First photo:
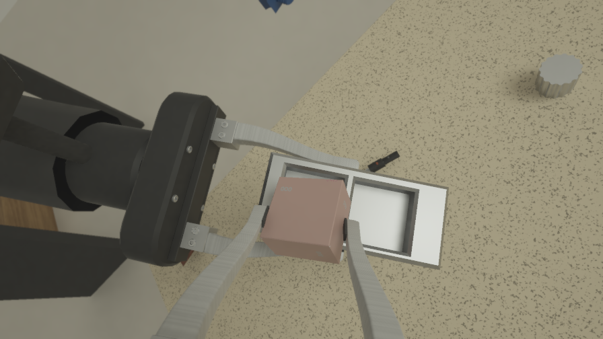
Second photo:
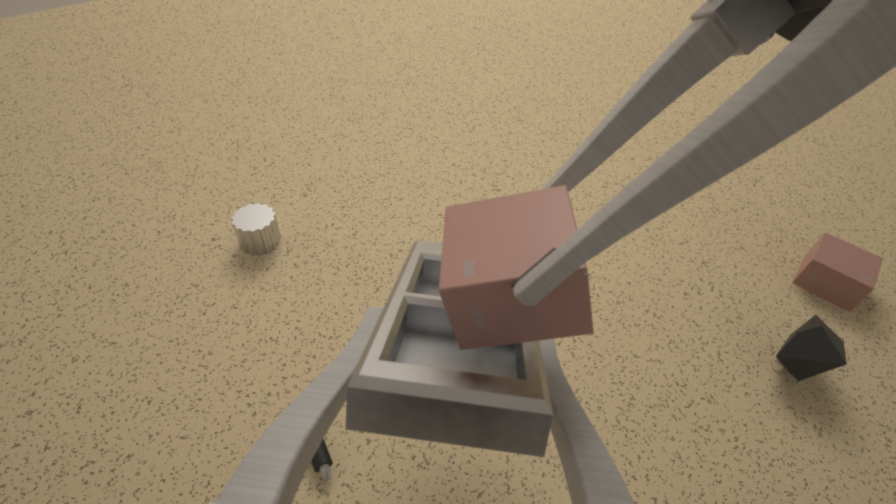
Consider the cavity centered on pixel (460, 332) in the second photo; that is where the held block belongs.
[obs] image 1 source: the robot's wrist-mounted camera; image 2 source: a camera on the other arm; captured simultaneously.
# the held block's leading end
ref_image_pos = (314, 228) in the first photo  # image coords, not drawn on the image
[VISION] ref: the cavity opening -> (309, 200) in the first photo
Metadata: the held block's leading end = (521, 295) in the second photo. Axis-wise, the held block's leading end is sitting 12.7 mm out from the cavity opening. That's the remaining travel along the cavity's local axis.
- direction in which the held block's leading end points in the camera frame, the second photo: [0.24, 0.75, 0.62]
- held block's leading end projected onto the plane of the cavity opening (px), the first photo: (313, 229)
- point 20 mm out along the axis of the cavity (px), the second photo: (468, 274)

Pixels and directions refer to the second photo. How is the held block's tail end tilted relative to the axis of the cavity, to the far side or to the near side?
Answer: near side

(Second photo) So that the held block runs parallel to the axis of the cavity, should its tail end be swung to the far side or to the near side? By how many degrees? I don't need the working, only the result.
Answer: 23° to the far side
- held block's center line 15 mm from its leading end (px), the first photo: (307, 217)
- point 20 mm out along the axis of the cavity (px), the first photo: (310, 196)
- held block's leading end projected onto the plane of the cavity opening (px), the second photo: (515, 330)

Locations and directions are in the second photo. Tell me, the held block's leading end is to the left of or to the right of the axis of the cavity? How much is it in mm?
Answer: 17.0 mm right

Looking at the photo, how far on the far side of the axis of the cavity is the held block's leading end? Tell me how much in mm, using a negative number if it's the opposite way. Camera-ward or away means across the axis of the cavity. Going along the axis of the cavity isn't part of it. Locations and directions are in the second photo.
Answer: 7.0

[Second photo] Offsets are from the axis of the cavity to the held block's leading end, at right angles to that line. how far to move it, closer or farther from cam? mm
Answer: closer, 7.0 mm
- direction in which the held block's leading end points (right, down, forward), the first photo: [0.29, 0.57, 0.77]

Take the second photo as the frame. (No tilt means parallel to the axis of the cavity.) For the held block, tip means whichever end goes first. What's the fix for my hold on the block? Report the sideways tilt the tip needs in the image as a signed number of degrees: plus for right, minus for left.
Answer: -17°

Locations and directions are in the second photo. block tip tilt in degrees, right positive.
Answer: 17

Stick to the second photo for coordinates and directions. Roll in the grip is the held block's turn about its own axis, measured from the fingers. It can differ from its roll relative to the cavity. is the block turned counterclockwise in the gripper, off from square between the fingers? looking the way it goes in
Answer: no

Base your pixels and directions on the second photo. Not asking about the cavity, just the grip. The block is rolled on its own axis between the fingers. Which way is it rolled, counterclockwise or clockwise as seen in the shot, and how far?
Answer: Clockwise, 6°

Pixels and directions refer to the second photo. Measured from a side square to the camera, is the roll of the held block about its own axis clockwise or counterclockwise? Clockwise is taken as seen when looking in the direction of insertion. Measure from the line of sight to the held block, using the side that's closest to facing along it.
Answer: clockwise
